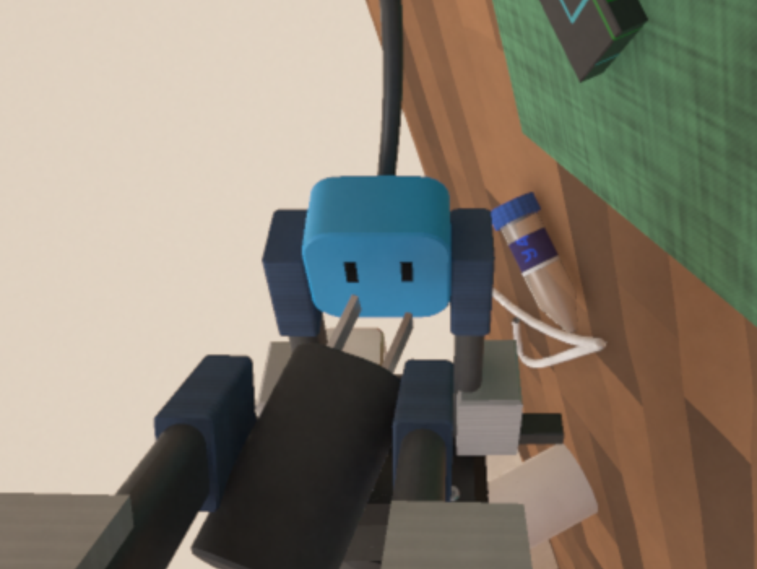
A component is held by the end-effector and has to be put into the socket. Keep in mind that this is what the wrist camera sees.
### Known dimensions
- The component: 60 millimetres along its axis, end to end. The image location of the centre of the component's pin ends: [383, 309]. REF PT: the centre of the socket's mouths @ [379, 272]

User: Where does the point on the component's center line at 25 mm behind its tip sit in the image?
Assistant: [336, 411]

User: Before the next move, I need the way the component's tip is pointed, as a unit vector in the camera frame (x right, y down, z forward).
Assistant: [0.34, -0.80, 0.49]

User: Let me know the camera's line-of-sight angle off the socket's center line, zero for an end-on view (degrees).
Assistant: 52

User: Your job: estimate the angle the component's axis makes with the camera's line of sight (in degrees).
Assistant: 66

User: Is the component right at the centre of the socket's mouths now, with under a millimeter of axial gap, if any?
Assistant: no

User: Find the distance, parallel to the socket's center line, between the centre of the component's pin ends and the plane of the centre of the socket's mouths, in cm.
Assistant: 0.98 cm

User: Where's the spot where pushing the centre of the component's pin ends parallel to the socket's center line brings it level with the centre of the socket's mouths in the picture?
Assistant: [385, 274]

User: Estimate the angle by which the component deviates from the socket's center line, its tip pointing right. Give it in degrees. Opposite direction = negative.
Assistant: 20

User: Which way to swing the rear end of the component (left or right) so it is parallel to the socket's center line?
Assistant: right

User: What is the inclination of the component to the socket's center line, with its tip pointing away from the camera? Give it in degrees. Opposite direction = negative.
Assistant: -9

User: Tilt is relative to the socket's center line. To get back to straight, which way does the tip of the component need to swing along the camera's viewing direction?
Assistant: Away from the camera

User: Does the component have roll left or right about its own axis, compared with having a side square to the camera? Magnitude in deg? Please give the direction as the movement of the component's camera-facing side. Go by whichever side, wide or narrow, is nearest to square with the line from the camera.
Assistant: 16 degrees left

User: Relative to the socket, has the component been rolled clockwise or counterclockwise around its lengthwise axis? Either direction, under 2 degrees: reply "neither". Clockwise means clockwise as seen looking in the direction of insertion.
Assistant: neither
